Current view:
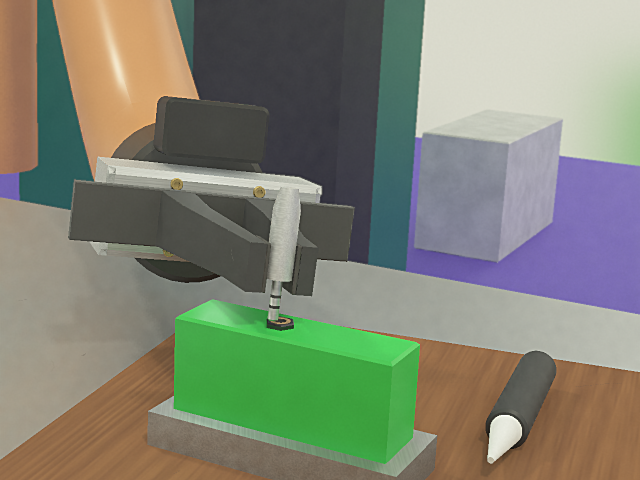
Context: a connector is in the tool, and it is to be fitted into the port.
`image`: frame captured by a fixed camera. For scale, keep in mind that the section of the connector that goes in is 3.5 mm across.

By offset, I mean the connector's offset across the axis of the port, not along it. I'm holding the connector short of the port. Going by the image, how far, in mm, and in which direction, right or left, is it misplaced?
2.5 mm, left
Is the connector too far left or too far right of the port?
left
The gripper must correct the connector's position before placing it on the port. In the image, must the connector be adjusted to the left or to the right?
To the right
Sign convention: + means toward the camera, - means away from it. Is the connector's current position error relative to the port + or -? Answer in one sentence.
The error is +.
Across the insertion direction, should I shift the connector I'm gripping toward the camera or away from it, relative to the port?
I should shift it away from the camera.
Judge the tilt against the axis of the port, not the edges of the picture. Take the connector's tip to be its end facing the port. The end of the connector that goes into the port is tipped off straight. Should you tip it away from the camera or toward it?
away
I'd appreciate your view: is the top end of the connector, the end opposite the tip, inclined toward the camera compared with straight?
No
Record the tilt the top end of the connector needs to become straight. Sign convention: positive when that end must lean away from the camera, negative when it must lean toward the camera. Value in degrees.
-7°
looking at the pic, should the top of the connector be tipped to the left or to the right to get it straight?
left
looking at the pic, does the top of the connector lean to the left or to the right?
right
